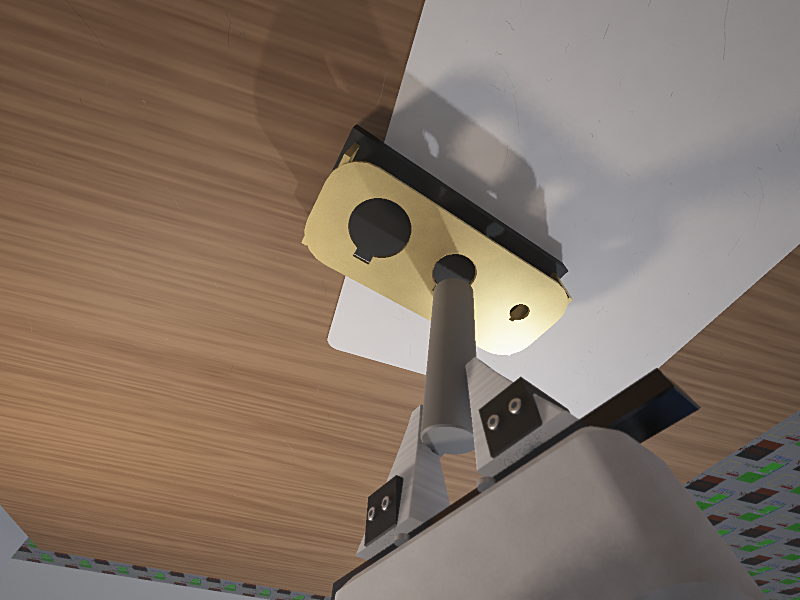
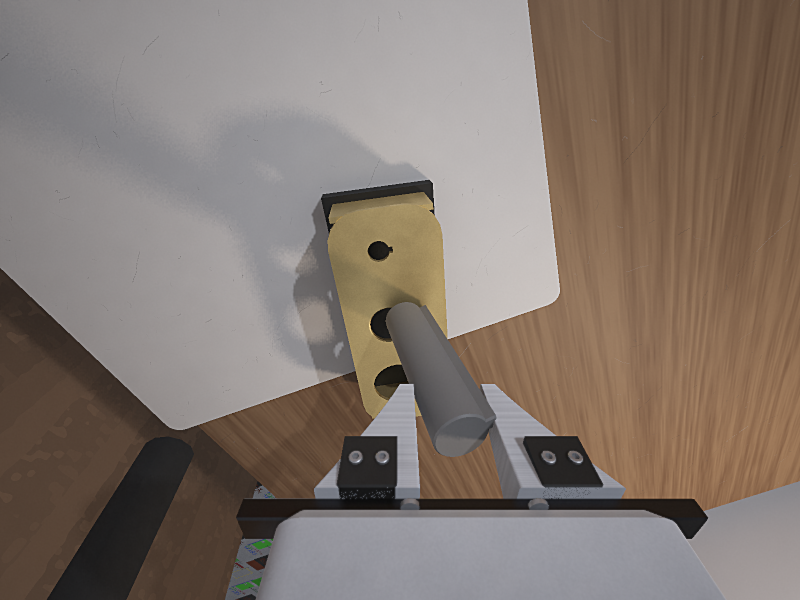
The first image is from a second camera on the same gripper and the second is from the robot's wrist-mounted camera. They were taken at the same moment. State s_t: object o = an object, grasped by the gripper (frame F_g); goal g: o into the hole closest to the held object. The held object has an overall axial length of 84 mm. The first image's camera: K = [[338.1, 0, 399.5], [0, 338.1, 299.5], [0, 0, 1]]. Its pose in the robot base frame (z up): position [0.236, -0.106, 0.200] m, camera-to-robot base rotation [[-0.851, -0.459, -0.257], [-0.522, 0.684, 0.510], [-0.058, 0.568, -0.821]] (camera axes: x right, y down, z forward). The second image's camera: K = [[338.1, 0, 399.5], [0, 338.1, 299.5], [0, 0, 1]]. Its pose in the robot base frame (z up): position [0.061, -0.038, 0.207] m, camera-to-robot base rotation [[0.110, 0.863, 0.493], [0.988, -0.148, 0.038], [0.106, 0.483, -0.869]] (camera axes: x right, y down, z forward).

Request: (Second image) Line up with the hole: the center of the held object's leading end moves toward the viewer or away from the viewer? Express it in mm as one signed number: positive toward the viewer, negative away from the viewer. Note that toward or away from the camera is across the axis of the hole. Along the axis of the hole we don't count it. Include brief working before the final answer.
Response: The second image: tip at (403, 318), hole at (389, 325)
The first image: tip at (453, 292), hole at (454, 273)
Let g be the gap along the axis, d the offset away from the second image's camera, and s the offset to the right in the second image
s ≈ 8.7 mm
In the second image it looks -2.7 mm out along the axis: 0.55 g + 0.83 d - 0.03 s = -2.7
In the first image it looks 10.3 mm out along the axis: 0.51 g - 0.57 d + 0.64 s = 10.3
Solving: g = 3.4 mm, d = -5.2 mm
So: -5.2

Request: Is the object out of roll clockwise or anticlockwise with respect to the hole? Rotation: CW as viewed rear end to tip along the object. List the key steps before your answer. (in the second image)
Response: Across its tip, its midline runs from (385, 326) to (422, 309)
Matched to the hole, that would run from (383, 322) to (423, 313)
So it's rolled about 13° anticlockwise
So: Anticlockwise

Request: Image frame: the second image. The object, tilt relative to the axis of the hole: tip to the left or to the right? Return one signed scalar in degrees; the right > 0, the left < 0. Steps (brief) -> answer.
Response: Tip at (403, 318)
50 mm back along its center line: (432, 375)
If it were straight, that would be at (417, 378)
The difference has a component of 15.3 px to the right
At about 2.27 px/mm, that's 15.3 / 2.27 = 6.7 mm
Its rear end leans asin(6.7 / 50) = 8° that way, so its tip points to the left
So: -8
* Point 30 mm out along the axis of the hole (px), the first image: (458, 306)
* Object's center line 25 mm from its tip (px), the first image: (452, 325)
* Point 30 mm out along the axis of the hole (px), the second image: (394, 357)
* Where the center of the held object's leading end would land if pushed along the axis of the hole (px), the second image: (403, 315)
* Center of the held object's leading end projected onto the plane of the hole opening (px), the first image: (452, 289)

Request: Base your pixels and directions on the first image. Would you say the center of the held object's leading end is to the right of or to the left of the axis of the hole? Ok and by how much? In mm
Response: Left, 1.9 mm

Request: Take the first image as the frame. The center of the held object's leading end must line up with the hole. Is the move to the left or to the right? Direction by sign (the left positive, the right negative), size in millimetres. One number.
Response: -1.9
